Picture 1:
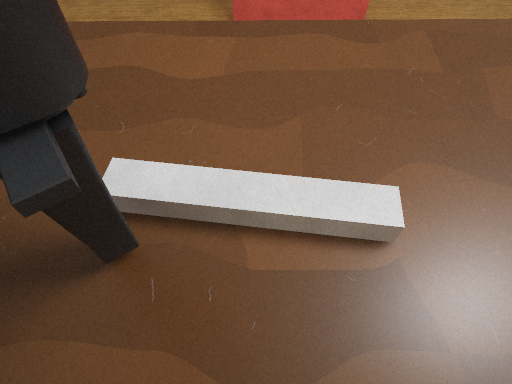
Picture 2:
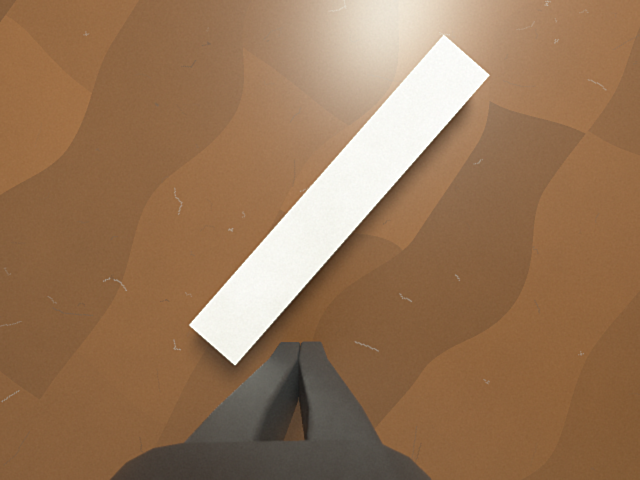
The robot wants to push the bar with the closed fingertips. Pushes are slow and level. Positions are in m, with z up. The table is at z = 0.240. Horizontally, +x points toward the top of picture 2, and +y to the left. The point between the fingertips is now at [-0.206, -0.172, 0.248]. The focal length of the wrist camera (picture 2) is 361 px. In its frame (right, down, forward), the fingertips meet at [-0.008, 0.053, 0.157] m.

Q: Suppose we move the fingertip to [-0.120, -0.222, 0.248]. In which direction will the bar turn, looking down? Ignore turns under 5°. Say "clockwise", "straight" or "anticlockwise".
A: straight

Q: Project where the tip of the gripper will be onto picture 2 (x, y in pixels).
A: [415, 162]
